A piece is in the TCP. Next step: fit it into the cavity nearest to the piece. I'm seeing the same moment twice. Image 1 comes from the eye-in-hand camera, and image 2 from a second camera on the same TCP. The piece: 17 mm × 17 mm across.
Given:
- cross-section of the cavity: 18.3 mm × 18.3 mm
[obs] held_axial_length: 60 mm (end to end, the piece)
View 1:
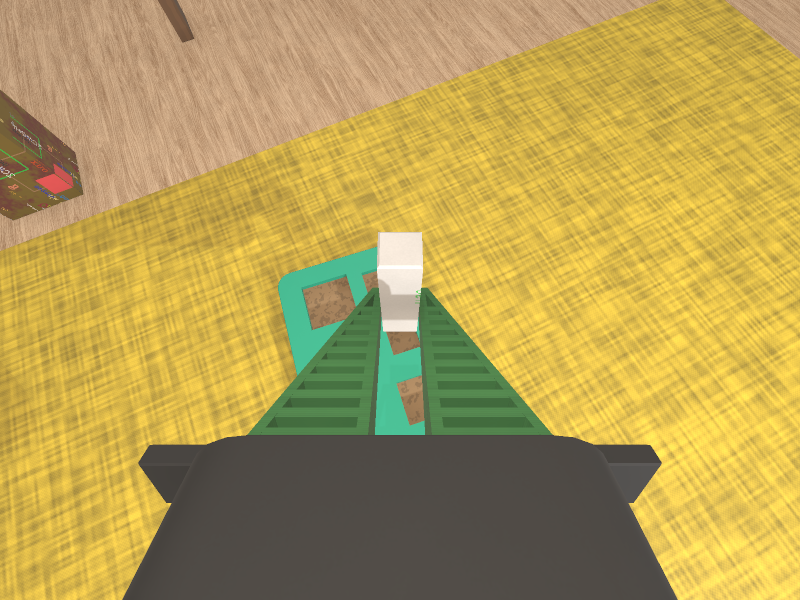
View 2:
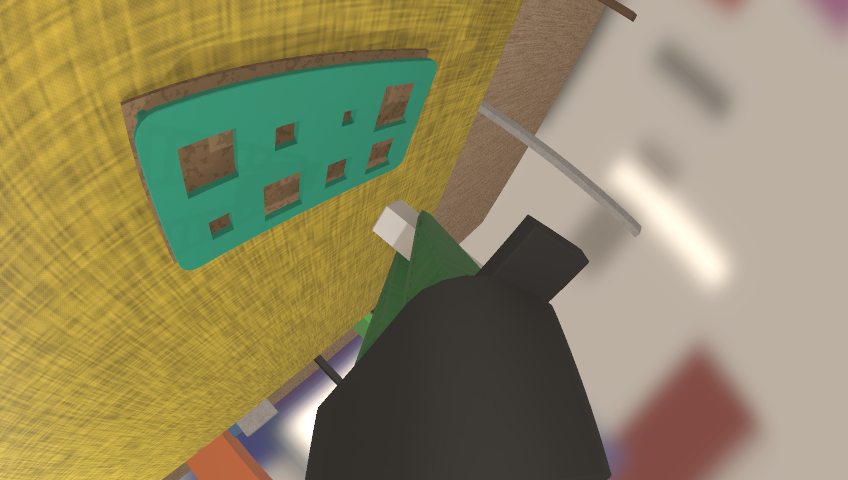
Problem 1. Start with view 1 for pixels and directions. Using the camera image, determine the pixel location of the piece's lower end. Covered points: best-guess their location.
[400, 317]
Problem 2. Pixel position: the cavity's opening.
[403, 337]
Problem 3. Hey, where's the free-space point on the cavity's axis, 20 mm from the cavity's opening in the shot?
[402, 328]
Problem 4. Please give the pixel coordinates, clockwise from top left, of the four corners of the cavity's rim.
[384, 328], [412, 319], [421, 346], [393, 355]
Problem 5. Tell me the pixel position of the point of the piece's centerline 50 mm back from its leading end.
[400, 263]
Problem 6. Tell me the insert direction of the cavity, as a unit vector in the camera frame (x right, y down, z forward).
[0.03, 0.35, 0.94]
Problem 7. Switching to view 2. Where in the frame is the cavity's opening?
[338, 172]
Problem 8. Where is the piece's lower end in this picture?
[385, 213]
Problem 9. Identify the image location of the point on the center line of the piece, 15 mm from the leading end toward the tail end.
[406, 230]
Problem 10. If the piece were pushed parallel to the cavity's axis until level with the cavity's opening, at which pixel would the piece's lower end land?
[338, 171]
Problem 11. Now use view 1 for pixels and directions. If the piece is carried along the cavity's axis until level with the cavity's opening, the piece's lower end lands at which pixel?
[401, 337]
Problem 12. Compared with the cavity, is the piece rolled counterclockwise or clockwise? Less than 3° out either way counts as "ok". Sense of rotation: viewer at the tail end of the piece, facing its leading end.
clockwise
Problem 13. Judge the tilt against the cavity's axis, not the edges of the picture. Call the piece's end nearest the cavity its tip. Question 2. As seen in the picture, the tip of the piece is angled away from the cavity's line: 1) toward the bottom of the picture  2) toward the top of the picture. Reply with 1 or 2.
1
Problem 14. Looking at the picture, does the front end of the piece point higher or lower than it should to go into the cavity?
lower
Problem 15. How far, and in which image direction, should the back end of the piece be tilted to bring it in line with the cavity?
1.6° to the left
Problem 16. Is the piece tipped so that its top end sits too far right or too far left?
right
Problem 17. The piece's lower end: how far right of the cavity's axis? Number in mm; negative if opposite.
-0.8
